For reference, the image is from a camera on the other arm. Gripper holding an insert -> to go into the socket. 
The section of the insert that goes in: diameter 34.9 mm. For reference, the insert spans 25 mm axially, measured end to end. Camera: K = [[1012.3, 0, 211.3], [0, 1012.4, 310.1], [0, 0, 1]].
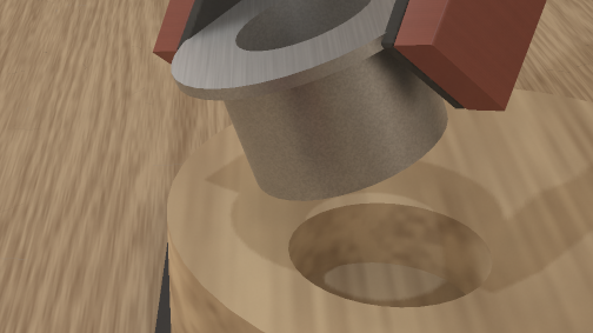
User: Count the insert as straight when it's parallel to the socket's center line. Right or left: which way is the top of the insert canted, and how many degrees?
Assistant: Left, 21.1 degrees

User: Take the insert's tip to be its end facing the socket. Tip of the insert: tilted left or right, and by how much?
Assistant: Right by 21.1°

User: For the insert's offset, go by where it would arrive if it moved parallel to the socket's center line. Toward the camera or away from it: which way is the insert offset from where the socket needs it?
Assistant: Away

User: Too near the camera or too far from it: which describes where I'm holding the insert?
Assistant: Too far from it.

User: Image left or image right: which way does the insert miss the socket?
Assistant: Image left

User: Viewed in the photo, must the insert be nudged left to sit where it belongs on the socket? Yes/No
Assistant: No
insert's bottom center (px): (349, 144)
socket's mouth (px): (389, 250)
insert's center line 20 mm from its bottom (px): (312, 40)
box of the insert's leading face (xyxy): [256, 93, 447, 200]
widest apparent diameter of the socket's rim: 204 px
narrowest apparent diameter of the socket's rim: 103 px
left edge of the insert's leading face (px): (256, 169)
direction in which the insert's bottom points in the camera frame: [0.37, 0.77, 0.52]
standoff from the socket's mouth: 0.0177 m
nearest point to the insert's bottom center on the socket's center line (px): (398, 161)
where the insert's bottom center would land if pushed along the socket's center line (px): (342, 231)
